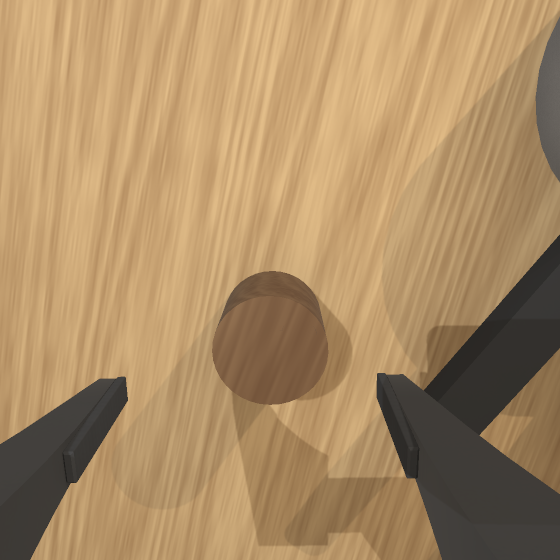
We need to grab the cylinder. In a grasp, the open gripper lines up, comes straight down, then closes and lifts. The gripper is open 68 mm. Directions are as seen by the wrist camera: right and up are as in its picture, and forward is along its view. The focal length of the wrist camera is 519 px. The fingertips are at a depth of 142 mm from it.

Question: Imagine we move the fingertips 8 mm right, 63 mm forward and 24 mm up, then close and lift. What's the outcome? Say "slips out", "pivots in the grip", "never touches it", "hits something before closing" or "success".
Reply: slips out

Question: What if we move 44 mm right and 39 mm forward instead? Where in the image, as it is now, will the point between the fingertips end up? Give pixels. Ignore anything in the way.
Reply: [385, 363]

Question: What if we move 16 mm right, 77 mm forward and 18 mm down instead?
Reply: [298, 391]

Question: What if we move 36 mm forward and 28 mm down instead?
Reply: [257, 446]

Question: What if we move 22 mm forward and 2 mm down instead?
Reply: [255, 379]
